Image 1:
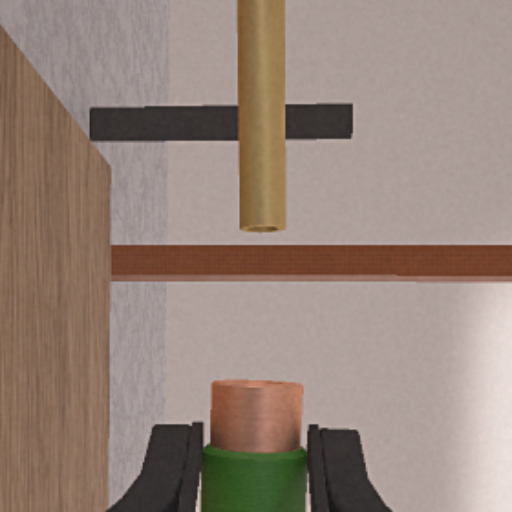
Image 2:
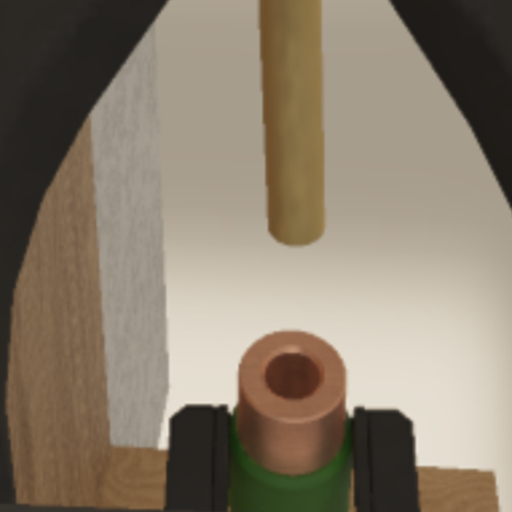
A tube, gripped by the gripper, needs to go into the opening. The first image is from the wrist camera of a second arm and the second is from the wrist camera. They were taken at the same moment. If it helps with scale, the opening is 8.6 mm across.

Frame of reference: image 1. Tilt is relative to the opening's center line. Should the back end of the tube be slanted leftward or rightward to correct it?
It should be slanted rightward.
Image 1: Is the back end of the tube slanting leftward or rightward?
It slants leftward.
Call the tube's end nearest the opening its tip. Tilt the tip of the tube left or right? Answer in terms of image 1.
Left
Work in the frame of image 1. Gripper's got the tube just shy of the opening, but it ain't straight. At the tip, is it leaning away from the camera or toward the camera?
Toward
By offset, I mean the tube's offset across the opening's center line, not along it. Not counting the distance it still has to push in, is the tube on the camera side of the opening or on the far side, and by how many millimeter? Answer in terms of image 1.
On the far side, 2 mm.
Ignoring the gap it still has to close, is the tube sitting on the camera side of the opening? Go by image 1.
No
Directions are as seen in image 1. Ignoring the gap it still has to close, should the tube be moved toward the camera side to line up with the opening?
Yes
